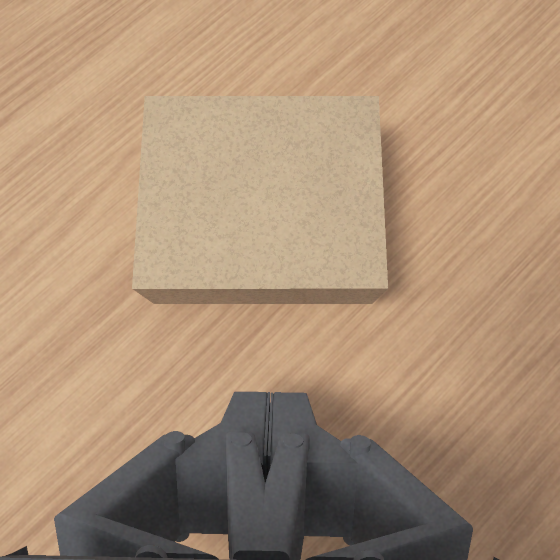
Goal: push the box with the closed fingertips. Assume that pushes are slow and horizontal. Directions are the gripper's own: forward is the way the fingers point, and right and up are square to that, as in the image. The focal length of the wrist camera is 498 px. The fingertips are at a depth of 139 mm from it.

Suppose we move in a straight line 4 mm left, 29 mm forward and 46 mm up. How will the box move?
It slides along with almost no turn.

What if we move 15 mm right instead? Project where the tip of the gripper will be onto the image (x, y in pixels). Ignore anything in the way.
(323, 425)

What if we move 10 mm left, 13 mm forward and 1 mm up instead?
(239, 395)
